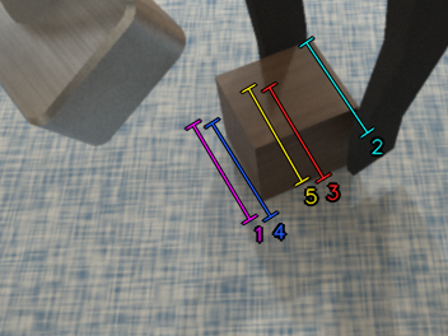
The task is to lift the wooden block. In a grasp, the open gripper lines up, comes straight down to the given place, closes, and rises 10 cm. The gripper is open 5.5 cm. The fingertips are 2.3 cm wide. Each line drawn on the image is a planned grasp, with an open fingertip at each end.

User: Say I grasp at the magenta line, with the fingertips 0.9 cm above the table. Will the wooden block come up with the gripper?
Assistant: No.
